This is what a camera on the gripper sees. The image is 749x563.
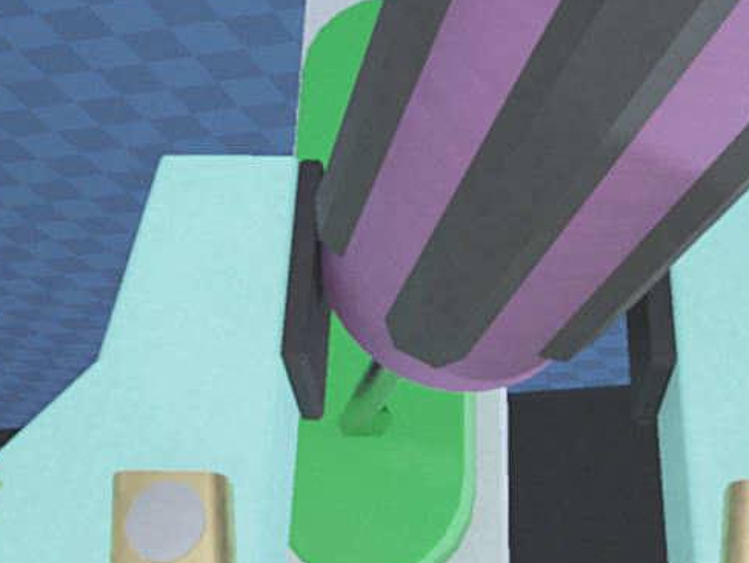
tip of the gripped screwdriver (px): [352, 423]
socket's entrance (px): [373, 419]
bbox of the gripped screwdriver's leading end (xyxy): [337, 408, 367, 438]
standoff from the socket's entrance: 1.6 mm
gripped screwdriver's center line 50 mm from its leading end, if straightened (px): [186, 233]
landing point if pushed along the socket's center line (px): [356, 427]
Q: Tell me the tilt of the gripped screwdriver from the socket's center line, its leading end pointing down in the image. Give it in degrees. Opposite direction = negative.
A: 0
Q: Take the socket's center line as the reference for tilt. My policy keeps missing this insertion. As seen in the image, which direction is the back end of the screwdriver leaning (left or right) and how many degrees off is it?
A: Right, 23 degrees
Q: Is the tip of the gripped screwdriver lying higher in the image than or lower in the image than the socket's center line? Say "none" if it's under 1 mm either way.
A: none
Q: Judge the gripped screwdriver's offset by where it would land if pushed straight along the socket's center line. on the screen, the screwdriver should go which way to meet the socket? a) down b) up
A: b
